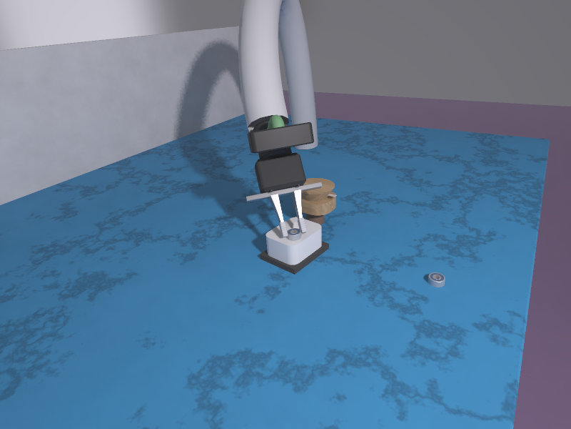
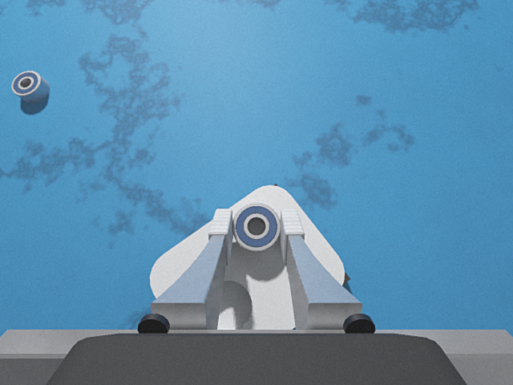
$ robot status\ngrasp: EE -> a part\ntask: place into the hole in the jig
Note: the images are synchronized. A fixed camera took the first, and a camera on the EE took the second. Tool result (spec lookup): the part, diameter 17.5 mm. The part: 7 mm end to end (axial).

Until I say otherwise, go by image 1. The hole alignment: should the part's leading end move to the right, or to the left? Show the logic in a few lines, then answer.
Leading end at (294, 236), hole at (296, 225)
Gap along the axis ≈ 0.6 mm
Pushed straight in, it lands at (294, 237)
Its miss has a component of 2.7 px to the left
Scale that way ≈ 0.8 px/mm
Offset = 2.7 / 0.8 = 3.4 mm
Answer: Right
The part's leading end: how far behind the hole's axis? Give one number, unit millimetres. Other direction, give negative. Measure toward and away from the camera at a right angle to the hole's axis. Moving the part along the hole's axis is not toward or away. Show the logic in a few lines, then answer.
Leading end at (294, 236), hole at (296, 225)
Gap along the axis ≈ 0.6 mm
Pushed straight in, it lands at (294, 237)
Its miss has a component of 11.6 px toward the viewer
Scale that way ≈ 0.4 px/mm
Offset = 11.6 / 0.4 = 29.0 mm
Answer: -29.0
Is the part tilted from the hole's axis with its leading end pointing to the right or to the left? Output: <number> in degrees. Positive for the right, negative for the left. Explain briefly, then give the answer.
Leading end at (294, 236)
10 mm back along its center line: (293, 229)
If it were straight, that would be at (294, 229)
The difference has a component of 0.4 px to the left
At about 0.83 px/mm, that's 0.4 / 0.83 = 0.5 mm
Its tail end leans asin(0.5 / 10) = 3° that way, so its leading end points to the right
Answer: +3
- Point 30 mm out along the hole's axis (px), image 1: (295, 204)
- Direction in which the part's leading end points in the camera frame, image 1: [0.10, 0.88, 0.47]
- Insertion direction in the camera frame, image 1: [0.05, 0.89, 0.46]
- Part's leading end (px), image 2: (256, 229)
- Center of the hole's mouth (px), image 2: (227, 306)
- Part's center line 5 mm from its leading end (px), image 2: (256, 227)
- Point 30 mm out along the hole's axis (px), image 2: (210, 321)
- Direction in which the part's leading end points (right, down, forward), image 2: [0.00, 0.27, 0.96]
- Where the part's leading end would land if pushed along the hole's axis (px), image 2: (256, 229)
